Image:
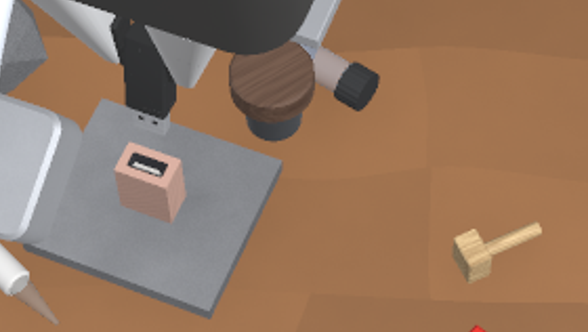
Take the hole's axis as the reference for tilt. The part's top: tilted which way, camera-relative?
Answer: Away from the camera.
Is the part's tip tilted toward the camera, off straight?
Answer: Yes.
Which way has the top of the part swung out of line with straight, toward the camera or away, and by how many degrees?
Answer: Away from the camera, 6°
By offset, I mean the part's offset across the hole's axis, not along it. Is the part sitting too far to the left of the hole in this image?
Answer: No
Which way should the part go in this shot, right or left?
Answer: It should go left.
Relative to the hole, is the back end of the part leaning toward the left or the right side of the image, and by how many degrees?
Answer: Toward the right side, 5 degrees
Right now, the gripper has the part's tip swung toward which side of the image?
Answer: Left
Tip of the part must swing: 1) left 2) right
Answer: 2
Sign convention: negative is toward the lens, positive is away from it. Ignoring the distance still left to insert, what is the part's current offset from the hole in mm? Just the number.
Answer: 3.6
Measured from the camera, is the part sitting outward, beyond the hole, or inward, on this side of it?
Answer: Outward
